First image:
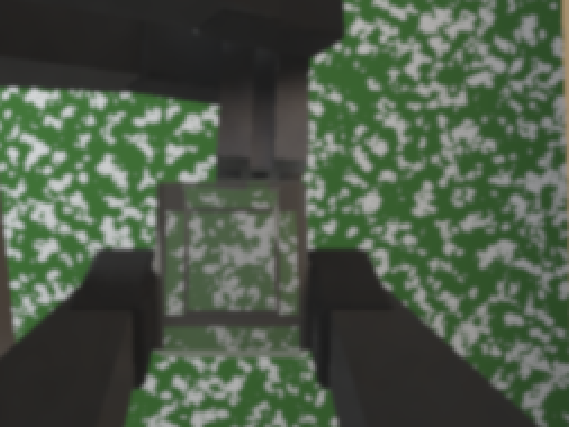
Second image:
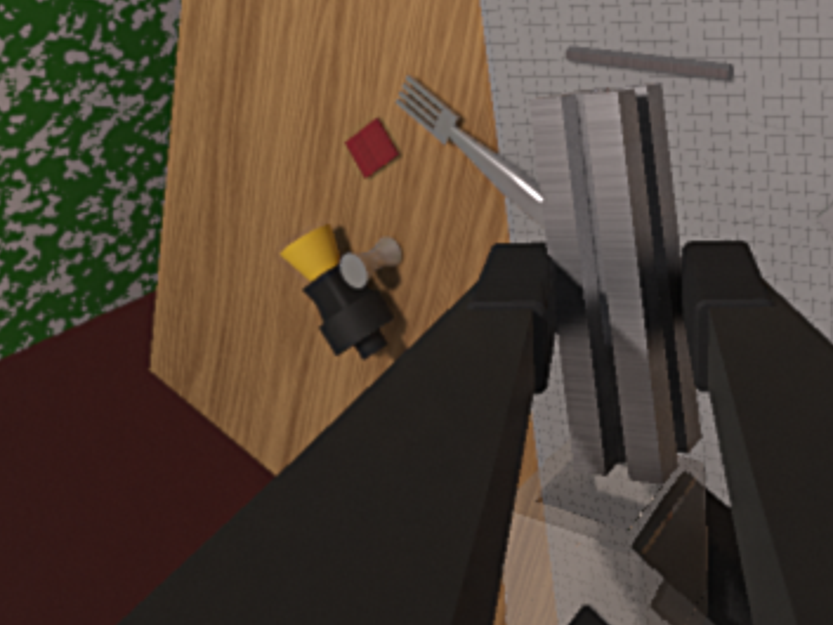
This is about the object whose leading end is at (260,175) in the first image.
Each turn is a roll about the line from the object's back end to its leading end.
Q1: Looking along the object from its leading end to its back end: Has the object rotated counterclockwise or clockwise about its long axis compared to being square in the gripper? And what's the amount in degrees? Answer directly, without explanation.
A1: counterclockwise, 27.7 deg
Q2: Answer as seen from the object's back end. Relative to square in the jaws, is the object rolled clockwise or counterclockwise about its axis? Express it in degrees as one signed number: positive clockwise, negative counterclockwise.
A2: 27.7
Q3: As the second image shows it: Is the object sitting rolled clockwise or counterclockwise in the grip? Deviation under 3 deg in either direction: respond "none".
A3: clockwise
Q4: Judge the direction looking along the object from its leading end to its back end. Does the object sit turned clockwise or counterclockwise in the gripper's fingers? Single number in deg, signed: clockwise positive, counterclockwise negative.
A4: -27.7
